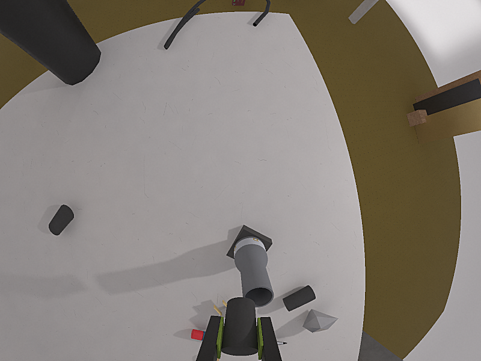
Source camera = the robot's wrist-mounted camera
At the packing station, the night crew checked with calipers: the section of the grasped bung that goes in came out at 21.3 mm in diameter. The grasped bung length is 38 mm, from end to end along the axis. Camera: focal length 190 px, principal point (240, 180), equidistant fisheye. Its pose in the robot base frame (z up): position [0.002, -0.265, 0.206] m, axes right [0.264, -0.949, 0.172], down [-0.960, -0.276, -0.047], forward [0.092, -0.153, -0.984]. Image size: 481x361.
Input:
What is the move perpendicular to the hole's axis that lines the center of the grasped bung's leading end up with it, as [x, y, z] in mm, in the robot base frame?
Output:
[1.0, -14.4, 1.1]
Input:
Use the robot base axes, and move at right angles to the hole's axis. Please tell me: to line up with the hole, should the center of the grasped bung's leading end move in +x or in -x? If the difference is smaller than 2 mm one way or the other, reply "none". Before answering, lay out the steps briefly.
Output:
Move right ≈ 13.7 mm, along [0.38, -0.91, 0.14]
Move away from the camera ≈ 4.7 mm, along [-0.89, -0.41, -0.19]
x: 13.7 × 0.38 + 4.7 × -0.89 = 1.0 mm
So: none
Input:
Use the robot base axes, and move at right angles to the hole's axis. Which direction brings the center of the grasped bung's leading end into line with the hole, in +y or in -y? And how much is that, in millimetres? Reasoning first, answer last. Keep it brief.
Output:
Move right ≈ 13.7 mm, along [0.38, -0.91, 0.14]
Move away from the camera ≈ 4.7 mm, along [-0.89, -0.41, -0.19]
y: 13.7 × -0.91 + 4.7 × -0.41 = -14.4 mm
So: -y, 14.4 mm
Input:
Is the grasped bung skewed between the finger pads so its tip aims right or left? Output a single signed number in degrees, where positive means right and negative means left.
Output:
0
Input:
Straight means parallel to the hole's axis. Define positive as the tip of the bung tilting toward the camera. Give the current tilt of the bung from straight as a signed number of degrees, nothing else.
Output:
12
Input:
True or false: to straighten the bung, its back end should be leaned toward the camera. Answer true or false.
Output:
true
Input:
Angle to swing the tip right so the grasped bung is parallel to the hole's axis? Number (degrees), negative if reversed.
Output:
-6
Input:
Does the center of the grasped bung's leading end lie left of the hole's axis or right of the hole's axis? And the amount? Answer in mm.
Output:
Left, 13.7 mm
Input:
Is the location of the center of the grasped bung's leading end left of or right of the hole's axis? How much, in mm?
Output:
Left, 13.7 mm
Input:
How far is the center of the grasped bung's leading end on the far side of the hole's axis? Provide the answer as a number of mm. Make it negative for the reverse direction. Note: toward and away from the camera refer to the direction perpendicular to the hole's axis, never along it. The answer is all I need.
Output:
-4.7
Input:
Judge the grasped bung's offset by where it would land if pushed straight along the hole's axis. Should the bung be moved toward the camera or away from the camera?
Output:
away from the camera
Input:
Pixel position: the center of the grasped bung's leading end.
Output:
(240, 304)
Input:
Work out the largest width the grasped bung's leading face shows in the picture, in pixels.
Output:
28 px
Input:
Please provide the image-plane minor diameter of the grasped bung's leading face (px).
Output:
13 px
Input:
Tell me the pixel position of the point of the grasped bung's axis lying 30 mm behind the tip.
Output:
(239, 341)
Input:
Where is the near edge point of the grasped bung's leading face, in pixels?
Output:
(239, 297)
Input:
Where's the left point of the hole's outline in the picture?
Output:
(244, 299)
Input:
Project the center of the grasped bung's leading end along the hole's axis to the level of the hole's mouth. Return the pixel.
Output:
(240, 295)
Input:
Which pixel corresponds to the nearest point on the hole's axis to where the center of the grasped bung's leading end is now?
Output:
(260, 305)
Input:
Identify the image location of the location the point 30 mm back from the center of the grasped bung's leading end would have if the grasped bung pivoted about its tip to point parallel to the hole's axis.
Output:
(243, 336)
